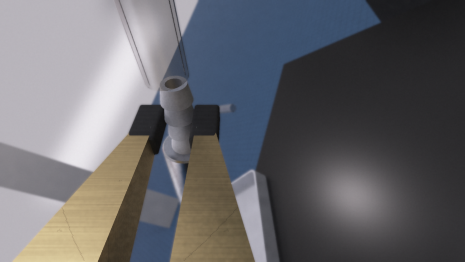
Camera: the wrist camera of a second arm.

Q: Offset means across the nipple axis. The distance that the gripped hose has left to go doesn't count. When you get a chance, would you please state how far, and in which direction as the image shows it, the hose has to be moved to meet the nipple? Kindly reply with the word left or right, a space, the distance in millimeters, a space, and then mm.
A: right 2 mm

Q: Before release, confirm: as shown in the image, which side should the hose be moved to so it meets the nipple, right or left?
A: Right

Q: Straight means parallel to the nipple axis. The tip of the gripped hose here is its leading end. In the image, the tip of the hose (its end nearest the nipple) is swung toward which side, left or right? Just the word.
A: right

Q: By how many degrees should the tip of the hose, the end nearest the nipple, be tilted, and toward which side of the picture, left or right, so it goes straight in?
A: 2.9° to the left
